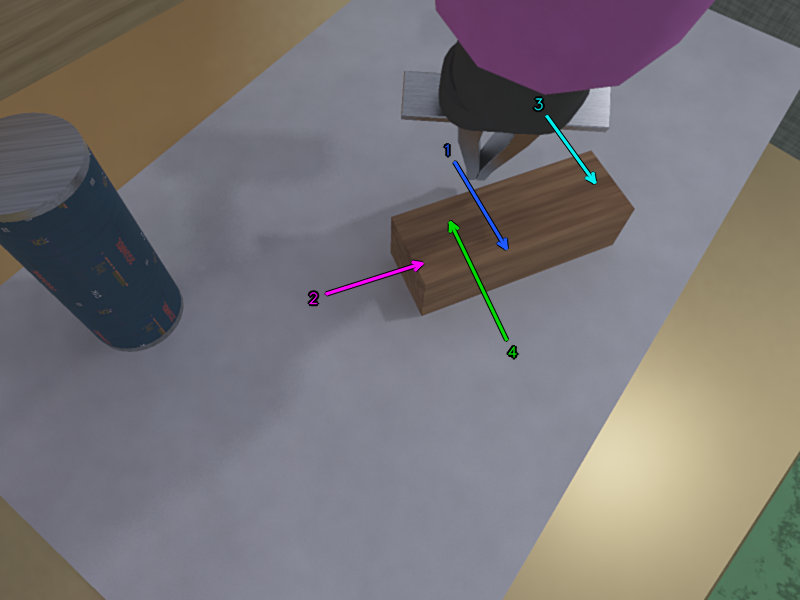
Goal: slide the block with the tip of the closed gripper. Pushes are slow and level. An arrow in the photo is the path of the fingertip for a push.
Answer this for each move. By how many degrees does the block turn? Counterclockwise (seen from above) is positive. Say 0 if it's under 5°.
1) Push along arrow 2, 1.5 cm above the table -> 0
